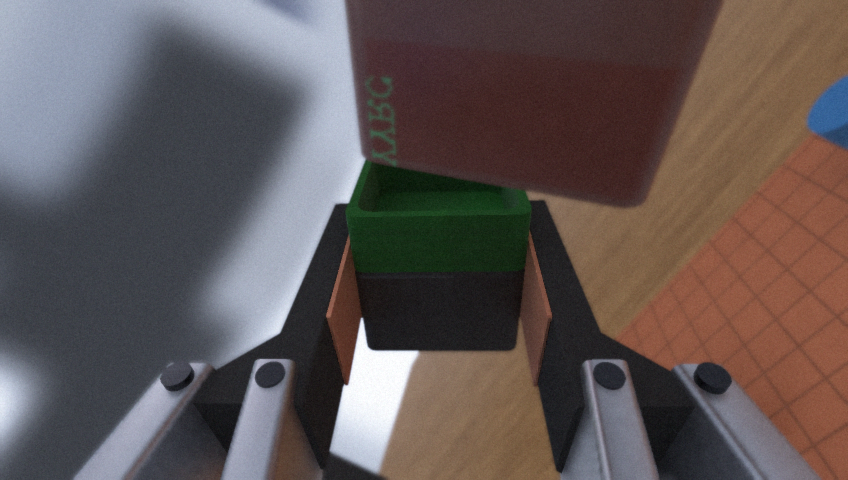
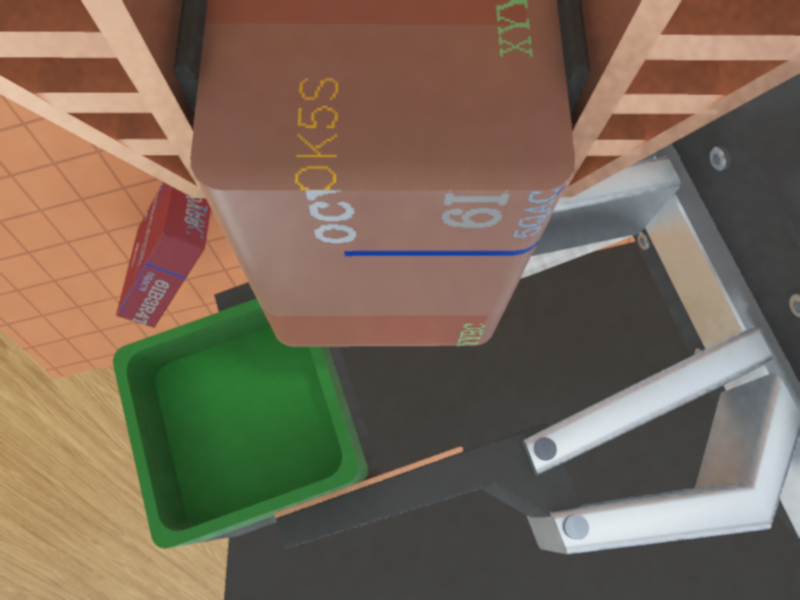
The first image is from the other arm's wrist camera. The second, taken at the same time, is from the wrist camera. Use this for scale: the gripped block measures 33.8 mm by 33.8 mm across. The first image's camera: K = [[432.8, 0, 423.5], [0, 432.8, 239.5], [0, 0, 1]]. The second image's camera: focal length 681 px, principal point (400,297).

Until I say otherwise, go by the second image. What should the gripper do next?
Tilt the gripped block's rear end 5 deg left and 4 deg down in the image, pivoting on its leading end. Roll it 18 deg counterclockwise, as seen from its rear end. Shift the gripped block 31.3 mm left and 23.3 mm down in the image. Then guide it straight in.
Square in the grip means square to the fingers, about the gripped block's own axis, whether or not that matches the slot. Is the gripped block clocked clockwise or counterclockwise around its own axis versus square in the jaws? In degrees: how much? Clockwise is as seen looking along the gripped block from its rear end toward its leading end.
0 deg
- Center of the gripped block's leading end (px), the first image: (515,122)
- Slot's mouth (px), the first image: (438,175)
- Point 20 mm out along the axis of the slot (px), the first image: (436,91)
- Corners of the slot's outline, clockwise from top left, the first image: (376,149), (502,146), (522,209), (354,212)
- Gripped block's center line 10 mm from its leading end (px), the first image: (525,47)
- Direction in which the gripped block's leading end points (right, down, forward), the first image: [0.01, 0.77, 0.64]
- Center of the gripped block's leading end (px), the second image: (384,244)
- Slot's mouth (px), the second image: (231,411)
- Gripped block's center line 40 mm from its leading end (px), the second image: (383,83)
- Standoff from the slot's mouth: 25.1 mm
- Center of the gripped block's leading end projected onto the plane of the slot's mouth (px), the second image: (396,290)
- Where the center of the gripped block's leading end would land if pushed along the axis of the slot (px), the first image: (504,265)
